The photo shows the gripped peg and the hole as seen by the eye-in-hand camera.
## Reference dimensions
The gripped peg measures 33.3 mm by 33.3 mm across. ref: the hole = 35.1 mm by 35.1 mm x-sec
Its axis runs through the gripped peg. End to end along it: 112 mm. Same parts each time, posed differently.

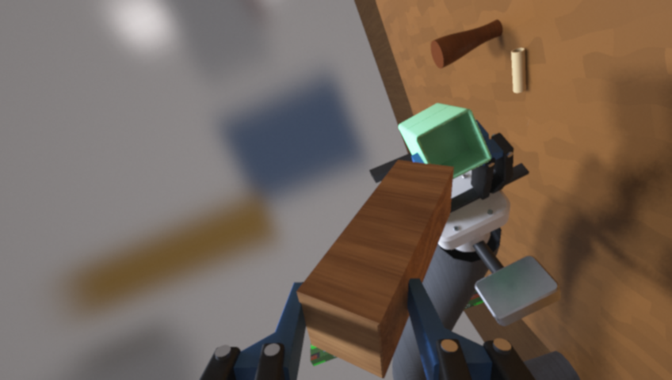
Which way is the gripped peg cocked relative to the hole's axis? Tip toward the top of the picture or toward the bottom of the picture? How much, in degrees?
15° up
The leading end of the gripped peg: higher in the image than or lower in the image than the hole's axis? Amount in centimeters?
1.97 cm lower
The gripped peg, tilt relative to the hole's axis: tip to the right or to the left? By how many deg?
28° right
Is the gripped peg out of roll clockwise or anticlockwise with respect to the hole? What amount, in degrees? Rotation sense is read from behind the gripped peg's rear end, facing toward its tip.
26° clockwise
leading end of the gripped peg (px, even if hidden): [424, 186]
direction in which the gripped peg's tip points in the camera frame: [0.48, -0.51, 0.71]

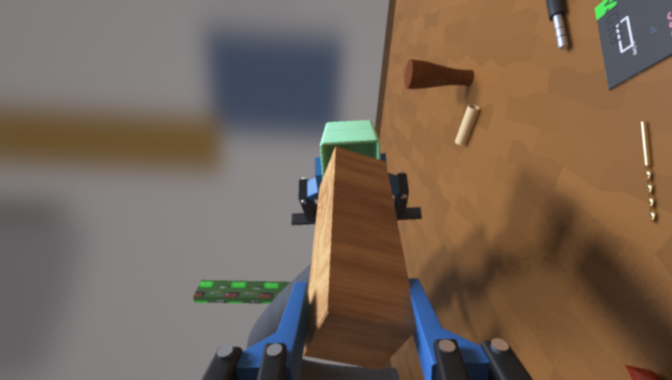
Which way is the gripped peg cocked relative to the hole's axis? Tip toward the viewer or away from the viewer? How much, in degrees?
14° toward
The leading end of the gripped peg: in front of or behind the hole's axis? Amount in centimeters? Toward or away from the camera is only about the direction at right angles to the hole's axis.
0.01 cm behind
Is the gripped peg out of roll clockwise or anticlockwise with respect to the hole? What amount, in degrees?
23° clockwise
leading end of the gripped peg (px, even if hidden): [351, 174]
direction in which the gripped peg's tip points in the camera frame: [0.02, -0.60, 0.80]

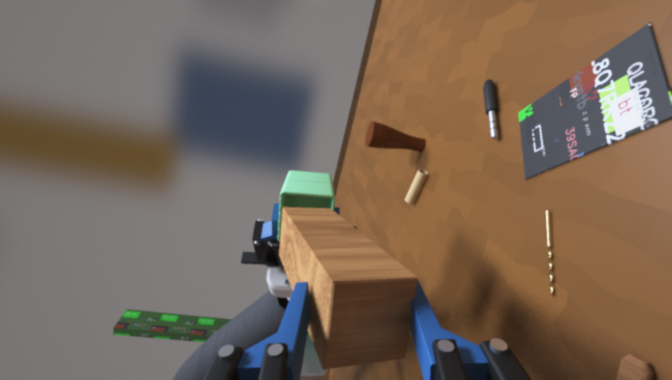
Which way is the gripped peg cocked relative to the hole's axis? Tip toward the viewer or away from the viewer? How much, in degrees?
7° away
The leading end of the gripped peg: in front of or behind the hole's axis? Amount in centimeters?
0.30 cm behind
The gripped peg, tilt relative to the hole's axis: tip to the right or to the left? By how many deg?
14° left
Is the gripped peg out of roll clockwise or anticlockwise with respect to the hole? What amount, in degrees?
2° clockwise
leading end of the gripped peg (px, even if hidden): [304, 231]
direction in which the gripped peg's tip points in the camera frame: [-0.31, -0.18, 0.93]

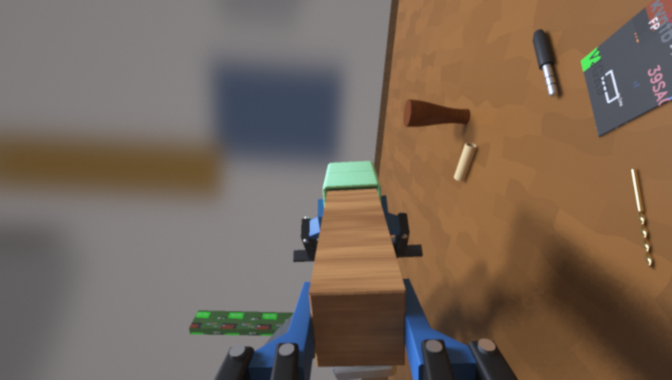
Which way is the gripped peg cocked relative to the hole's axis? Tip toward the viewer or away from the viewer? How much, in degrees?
0°
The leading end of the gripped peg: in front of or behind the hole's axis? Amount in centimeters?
0.00 cm
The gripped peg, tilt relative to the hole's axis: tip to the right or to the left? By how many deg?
0°
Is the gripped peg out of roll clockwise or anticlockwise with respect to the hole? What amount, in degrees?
0°
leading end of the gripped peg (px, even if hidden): [352, 212]
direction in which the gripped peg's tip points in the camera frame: [0.03, -0.32, 0.95]

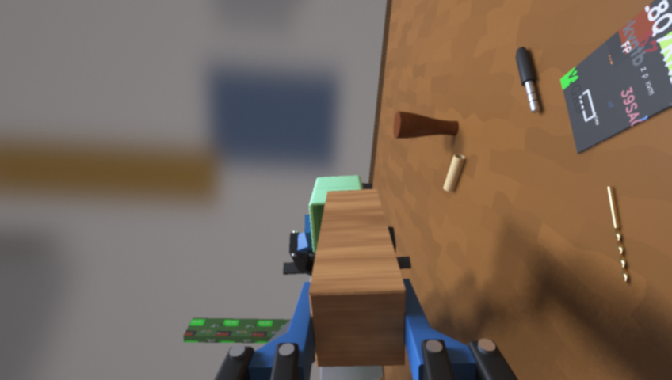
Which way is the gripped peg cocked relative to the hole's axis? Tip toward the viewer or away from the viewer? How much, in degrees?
1° toward
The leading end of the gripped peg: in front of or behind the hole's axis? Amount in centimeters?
1.18 cm in front
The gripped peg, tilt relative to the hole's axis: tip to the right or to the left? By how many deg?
1° right
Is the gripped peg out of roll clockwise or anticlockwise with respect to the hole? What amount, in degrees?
0°
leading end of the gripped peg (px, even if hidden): [352, 212]
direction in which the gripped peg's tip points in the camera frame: [0.03, -0.32, 0.95]

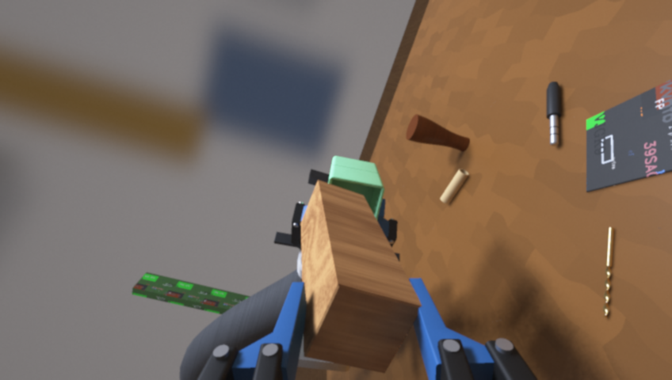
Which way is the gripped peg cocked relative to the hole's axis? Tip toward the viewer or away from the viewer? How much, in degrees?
2° toward
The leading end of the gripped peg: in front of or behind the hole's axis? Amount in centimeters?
0.15 cm in front
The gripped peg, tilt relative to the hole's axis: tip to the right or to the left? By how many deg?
8° left
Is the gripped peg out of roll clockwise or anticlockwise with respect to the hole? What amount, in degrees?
11° clockwise
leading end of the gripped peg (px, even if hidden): [331, 208]
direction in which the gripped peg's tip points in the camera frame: [-0.11, -0.35, 0.93]

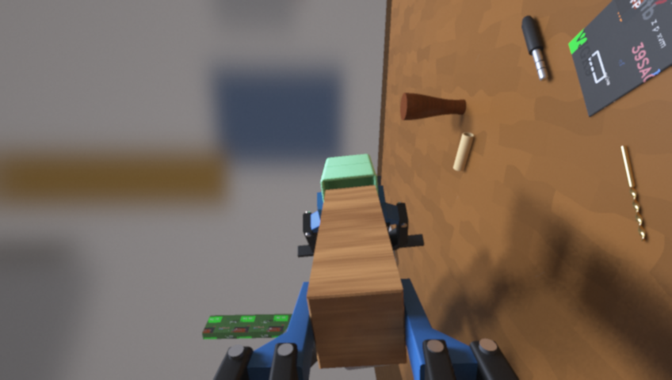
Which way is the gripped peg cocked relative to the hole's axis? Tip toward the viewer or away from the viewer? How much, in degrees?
1° toward
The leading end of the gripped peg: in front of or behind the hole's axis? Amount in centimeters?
0.20 cm behind
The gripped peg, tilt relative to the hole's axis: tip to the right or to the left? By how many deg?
0°
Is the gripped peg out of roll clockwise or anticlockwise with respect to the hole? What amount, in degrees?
0°
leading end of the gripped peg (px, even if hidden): [352, 210]
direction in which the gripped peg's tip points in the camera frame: [0.03, -0.34, 0.94]
